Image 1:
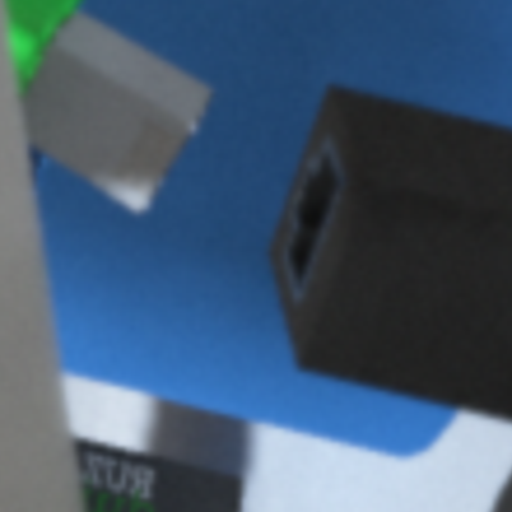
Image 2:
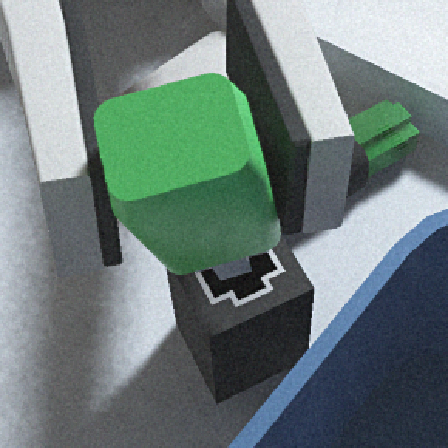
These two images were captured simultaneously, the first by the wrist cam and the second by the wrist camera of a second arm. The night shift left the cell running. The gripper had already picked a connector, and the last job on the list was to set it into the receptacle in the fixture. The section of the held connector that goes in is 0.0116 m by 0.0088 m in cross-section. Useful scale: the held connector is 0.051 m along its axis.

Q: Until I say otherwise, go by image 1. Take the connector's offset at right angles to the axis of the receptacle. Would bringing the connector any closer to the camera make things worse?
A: No
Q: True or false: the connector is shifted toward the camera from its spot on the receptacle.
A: False
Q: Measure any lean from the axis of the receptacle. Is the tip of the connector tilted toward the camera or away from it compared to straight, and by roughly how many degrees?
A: Toward the camera, 8°
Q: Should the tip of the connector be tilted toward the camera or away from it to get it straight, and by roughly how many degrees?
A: Away from the camera, 8°
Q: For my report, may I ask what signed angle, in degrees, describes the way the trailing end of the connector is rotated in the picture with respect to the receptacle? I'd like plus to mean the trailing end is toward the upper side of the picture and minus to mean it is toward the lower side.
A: +18°
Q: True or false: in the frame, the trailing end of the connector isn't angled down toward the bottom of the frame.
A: True
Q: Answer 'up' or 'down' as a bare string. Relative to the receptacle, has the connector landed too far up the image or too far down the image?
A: up
